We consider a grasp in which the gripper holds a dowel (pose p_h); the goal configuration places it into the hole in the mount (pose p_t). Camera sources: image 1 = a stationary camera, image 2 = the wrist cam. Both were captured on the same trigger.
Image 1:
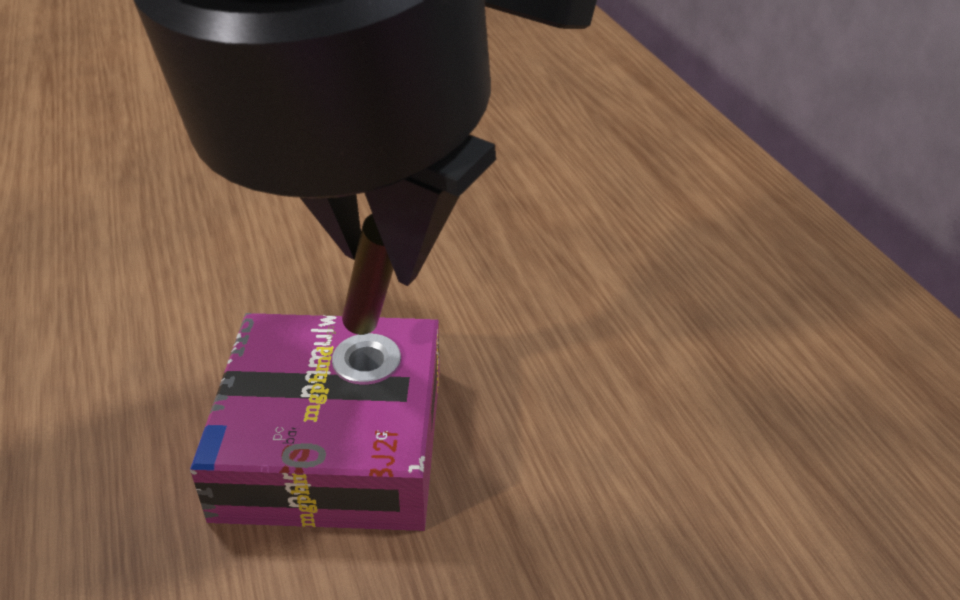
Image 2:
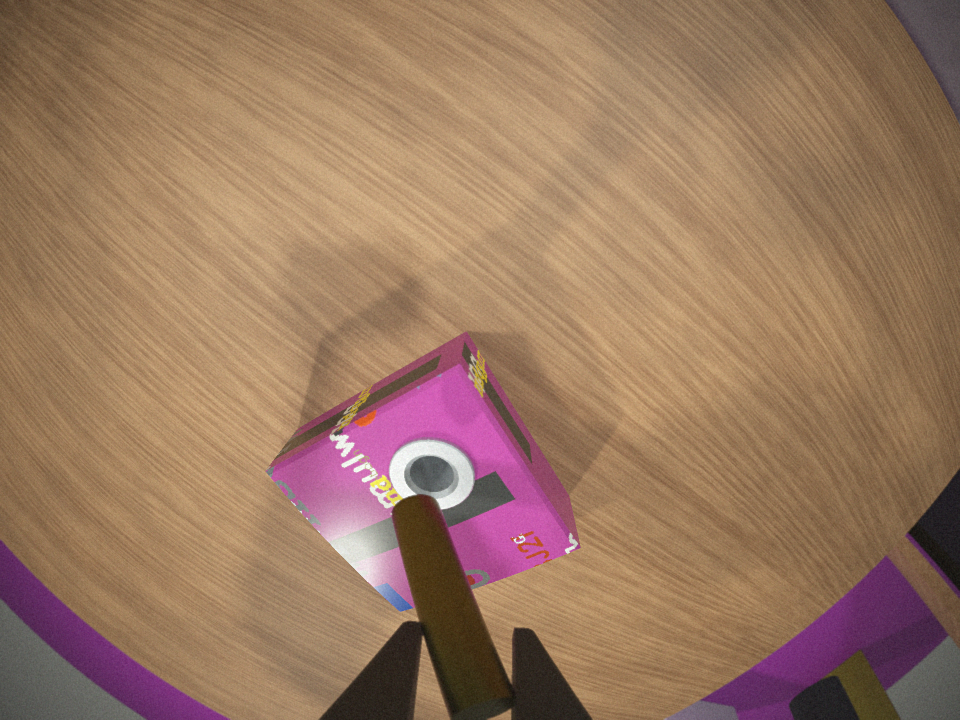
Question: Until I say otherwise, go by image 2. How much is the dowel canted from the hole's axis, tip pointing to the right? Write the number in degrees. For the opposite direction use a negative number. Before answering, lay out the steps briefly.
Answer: Tip at (415,512)
50 mm back along its center line: (478,695)
If it were straight, that would be at (375,689)
The difference has a component of 103.9 px to the right
At about 5.76 px/mm, that's 103.9 / 5.76 = 18.0 mm
Its back end leans asin(18.0 / 50) = 21° that way, so its tip points to the left
=> -21
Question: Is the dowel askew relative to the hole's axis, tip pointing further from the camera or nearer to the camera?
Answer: nearer
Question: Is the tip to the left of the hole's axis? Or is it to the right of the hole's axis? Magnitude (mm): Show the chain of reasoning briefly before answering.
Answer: Tip at (415,512), hole at (431,477)
Gap along the axis ≈ 16.3 mm
Pushed straight in, it lands at (424,475)
Its miss has a component of 6.9 px to the left
Scale that way ≈ 3.56 px/mm
Offset = 6.9 / 3.56 = 1.9 mm
=> left, 1.9 mm
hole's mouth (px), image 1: (366,356)
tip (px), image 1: (360,319)
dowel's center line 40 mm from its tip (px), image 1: (376,254)
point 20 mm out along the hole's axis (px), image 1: (362,314)
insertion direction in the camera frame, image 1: [-0.02, 0.76, 0.65]
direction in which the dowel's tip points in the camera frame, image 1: [-0.24, 0.52, 0.82]
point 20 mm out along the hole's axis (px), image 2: (421,524)
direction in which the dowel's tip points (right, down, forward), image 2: [-0.32, -0.44, 0.84]
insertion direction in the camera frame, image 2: [0.02, -0.35, 0.94]
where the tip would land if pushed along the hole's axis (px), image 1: (363,352)
